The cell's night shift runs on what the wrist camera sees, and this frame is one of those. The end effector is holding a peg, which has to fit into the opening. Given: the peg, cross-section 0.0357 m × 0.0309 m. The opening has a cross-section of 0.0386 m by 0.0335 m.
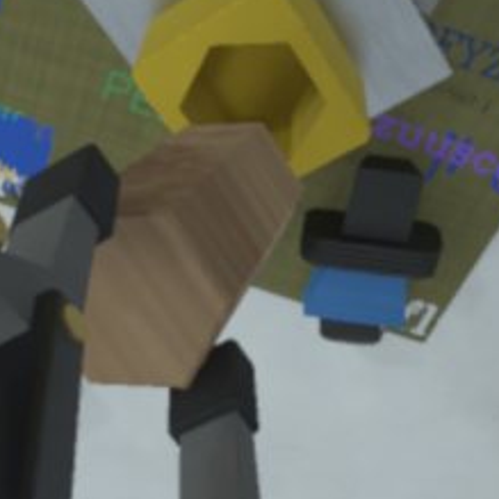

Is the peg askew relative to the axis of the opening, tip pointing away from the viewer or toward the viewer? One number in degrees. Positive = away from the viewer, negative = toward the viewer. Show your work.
Tip at (229, 189)
50 mm back along its center line: (167, 257)
If it were straight, that would be at (214, 322)
The difference has a component of 51.9 px toward the viewer
At about 4.24 px/mm, that's 51.9 / 4.24 = 12.2 mm
Its tail end leans asin(12.2 / 50) = 14° that way, so its tip points away from the viewer
So: +14

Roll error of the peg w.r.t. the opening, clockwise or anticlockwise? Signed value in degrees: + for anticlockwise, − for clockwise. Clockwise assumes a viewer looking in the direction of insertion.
+3

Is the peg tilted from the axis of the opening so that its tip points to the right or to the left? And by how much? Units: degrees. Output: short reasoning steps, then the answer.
Tip at (229, 189)
50 mm back along its center line: (167, 257)
If it were straight, that would be at (214, 322)
The difference has a component of 52.6 px to the left
At about 5.3 px/mm, that's 52.6 / 5.3 = 9.9 mm
Its tail end leans asin(9.9 / 50) = 11° that way, so its tip points to the right
So: right, 11°

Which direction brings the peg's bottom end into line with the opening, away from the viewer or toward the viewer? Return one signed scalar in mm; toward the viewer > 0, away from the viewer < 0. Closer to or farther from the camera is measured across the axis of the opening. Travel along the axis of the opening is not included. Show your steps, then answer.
Tip at (229, 189), opening at (252, 105)
Gap along the axis ≈ 34.3 mm
Pushed straight in, it lands at (237, 122)
Its miss has a component of 18.7 px away from the viewer
Scale that way ≈ 3.5 px/mm
Offset = 18.7 / 3.5 = 5.3 mm
So: +5.3
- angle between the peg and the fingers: 19°
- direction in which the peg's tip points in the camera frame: [0.26, -0.35, 0.90]
